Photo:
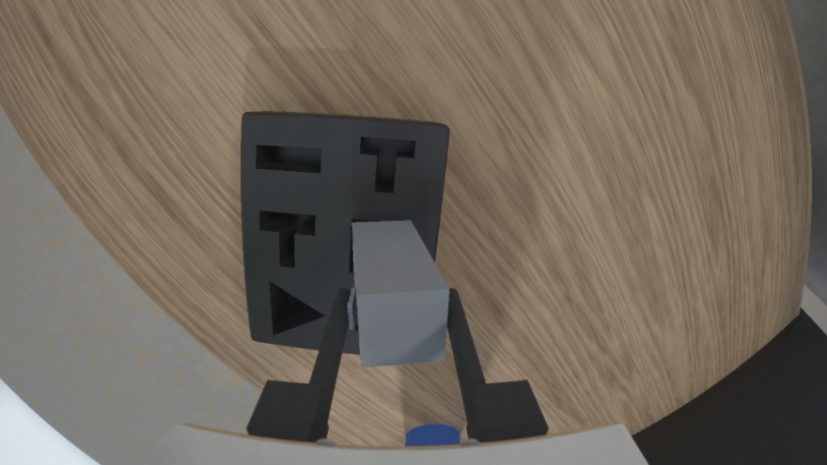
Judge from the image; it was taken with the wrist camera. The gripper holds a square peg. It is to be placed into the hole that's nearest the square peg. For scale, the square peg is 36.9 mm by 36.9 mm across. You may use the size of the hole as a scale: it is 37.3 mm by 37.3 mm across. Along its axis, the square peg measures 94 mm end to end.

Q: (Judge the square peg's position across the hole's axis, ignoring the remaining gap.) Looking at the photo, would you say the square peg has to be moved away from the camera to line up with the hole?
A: Yes

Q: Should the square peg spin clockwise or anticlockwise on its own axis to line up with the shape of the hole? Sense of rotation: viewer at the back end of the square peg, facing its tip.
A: Clockwise

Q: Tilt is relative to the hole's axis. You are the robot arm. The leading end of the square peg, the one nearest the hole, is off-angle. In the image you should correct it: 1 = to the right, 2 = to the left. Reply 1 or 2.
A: 1

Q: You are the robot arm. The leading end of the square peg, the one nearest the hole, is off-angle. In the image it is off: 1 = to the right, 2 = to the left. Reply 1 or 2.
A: 2

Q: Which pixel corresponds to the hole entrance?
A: (379, 249)

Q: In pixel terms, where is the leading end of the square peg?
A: (381, 248)

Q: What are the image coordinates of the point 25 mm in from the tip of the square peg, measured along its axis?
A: (386, 264)

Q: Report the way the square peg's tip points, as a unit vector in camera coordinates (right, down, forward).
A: [-0.13, -0.25, 0.96]

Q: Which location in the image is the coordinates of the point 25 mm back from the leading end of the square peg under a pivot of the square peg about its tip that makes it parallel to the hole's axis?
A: (380, 264)

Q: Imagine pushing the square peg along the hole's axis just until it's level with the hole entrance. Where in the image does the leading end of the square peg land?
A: (382, 246)
